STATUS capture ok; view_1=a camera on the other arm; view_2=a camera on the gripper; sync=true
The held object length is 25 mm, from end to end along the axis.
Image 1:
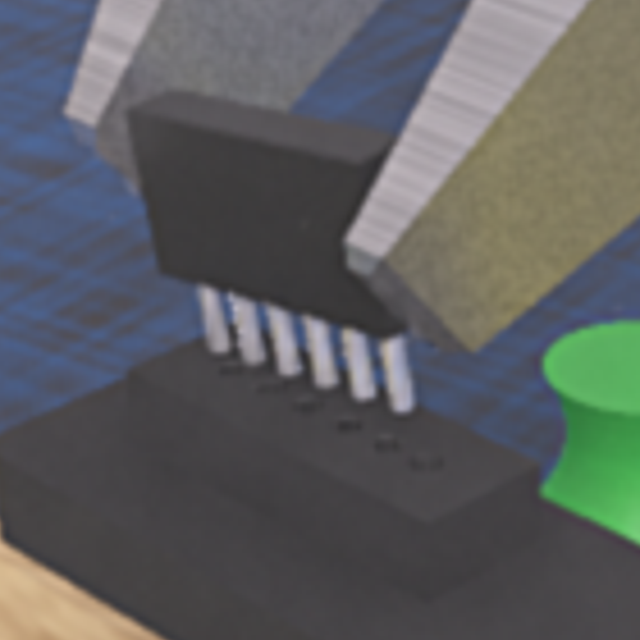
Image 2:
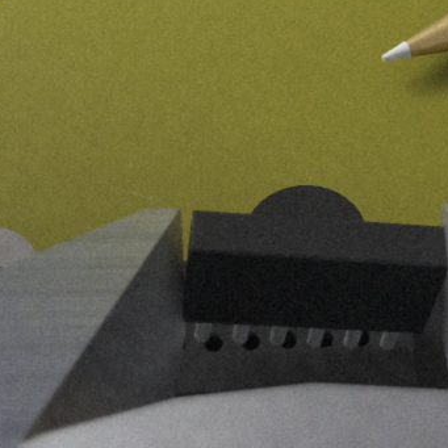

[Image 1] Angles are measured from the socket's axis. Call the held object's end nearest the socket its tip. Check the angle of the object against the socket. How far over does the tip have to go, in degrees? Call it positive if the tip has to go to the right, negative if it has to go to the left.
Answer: -8°
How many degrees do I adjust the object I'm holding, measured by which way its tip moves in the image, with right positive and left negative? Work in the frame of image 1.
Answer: -8°
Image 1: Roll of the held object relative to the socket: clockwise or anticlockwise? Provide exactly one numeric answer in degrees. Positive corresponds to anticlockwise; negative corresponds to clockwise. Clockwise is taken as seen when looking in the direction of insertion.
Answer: -1
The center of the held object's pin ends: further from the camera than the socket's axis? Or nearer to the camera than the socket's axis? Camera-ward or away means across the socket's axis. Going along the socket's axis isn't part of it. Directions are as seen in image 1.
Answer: Further
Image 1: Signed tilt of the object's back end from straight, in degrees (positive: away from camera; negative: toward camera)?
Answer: +4°
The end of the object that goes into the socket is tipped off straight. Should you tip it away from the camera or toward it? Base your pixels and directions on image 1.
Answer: away
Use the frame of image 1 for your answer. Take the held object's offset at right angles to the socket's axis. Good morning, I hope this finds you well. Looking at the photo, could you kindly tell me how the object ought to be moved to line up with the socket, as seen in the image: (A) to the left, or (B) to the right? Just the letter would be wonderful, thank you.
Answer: B
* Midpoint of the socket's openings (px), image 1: (327, 414)
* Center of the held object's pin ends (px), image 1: (308, 376)
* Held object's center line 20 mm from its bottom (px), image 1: (270, 172)
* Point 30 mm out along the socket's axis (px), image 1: (320, 105)
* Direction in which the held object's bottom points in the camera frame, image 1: [0.16, 0.86, 0.48]
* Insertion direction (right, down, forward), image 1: [0.01, 0.84, 0.54]
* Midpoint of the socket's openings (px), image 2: (269, 340)
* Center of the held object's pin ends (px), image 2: (295, 340)
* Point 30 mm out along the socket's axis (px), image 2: (262, 227)
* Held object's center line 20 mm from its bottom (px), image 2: (316, 259)
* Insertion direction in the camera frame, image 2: [-0.06, 0.58, 0.81]
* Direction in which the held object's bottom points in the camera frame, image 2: [-0.20, 0.63, 0.75]
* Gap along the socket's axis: 0.0021 m
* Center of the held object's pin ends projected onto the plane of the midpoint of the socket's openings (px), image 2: (296, 346)
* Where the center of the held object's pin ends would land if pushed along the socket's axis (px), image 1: (308, 396)
